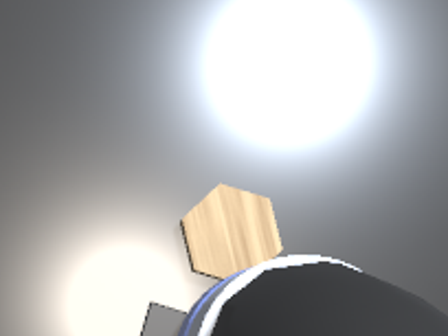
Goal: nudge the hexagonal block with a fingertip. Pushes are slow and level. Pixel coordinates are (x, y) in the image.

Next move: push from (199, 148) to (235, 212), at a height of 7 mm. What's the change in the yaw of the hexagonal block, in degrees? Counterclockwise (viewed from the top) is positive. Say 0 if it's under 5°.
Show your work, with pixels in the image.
In the image, it goes mostly down.
The center of mass is at (230, 235).
The push's line passes right of the center of mass.
Pushing down, right of the center of mass, turns it clockwise.
Answer: -21
